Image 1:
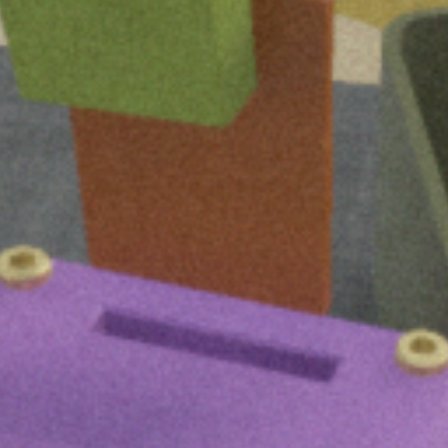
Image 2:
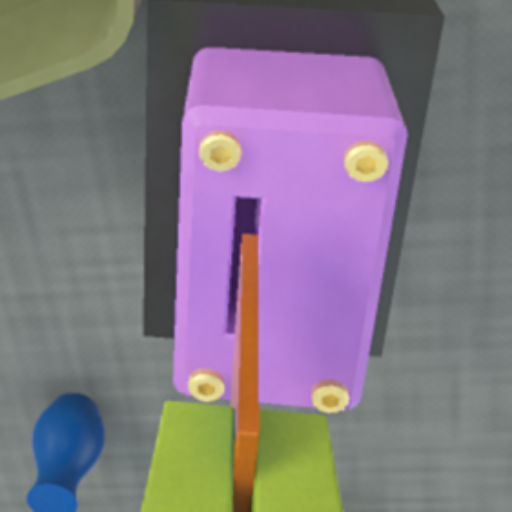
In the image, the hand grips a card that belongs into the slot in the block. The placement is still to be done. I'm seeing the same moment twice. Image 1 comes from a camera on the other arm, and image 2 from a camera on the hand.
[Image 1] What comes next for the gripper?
It's lined up and straight, so push it straight in.
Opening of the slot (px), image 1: (213, 343)
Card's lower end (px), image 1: (209, 287)
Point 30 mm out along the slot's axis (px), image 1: (197, 70)
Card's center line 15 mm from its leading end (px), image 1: (201, 152)
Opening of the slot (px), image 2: (242, 271)
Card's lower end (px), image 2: (244, 303)
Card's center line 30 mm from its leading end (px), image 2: (240, 498)
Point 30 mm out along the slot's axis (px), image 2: (238, 441)
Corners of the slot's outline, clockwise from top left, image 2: (235, 198), (261, 200), (249, 337), (225, 335)
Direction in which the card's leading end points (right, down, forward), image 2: [0.09, -0.42, 0.90]
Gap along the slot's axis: 7 mm
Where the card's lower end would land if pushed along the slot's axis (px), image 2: (245, 270)
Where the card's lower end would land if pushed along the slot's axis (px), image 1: (213, 345)
